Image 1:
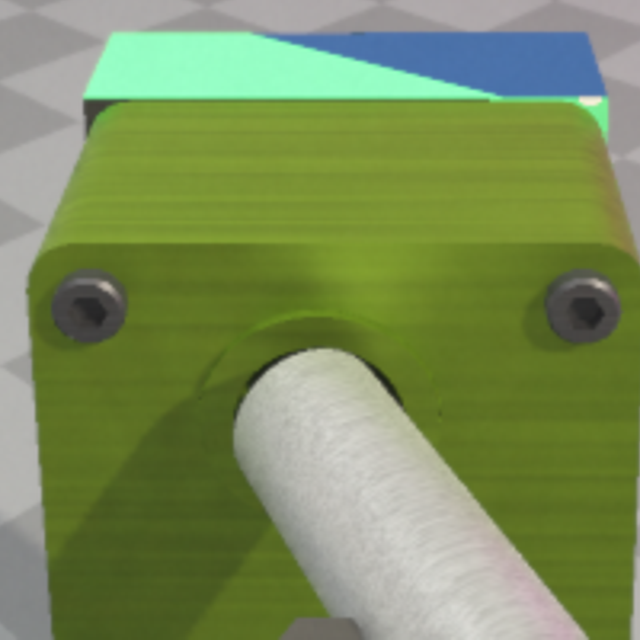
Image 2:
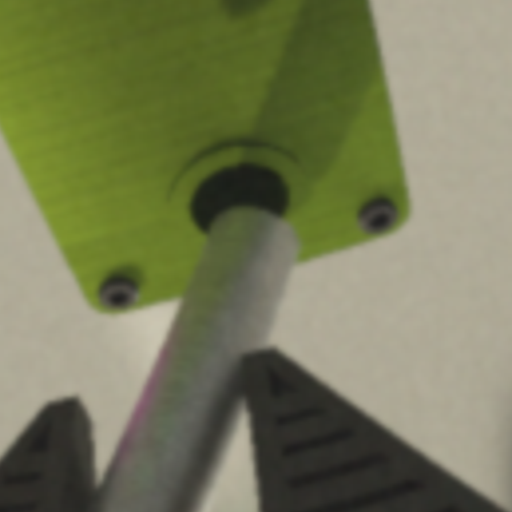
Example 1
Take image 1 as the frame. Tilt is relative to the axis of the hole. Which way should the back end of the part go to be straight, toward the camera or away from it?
Away from the camera, by 4°.
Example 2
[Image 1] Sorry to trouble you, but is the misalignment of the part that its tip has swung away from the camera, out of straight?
Yes
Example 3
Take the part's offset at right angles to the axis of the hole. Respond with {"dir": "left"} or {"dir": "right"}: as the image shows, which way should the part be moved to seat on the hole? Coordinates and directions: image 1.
{"dir": "right"}
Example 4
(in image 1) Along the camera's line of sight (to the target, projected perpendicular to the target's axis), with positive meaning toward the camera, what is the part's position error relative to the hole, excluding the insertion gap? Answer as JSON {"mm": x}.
{"mm": 3.3}
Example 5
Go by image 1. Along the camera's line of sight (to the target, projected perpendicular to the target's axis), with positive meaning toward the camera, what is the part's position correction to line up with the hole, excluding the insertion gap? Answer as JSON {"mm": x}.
{"mm": -3.3}
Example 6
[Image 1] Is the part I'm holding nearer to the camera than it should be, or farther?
It's nearer than it should be.
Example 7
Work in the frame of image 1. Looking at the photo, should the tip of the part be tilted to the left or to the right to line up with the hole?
To the right.
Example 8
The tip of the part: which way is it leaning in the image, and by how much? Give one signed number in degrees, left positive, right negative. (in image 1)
25°
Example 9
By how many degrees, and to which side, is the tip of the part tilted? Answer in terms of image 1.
25° to the left
